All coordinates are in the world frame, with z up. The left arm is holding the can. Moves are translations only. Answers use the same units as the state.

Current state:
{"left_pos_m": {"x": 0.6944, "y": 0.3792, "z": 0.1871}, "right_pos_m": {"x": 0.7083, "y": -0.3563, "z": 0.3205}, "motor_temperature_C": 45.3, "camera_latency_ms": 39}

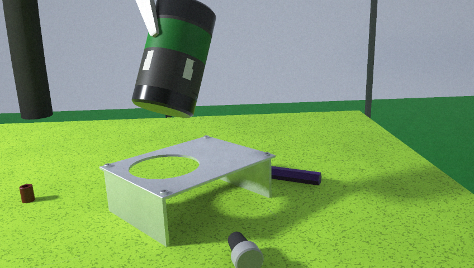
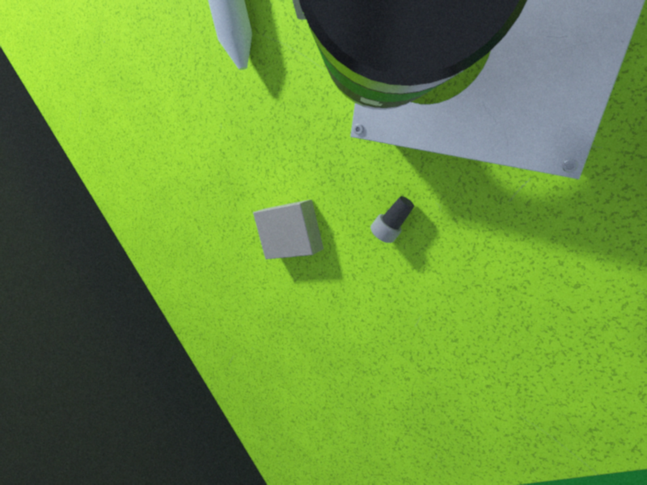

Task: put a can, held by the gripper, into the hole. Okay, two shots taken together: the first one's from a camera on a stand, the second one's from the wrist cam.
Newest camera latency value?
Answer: 39 ms
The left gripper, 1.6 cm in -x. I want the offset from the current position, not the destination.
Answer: {"x": -0.0160, "y": 0.0000, "z": 0.0000}
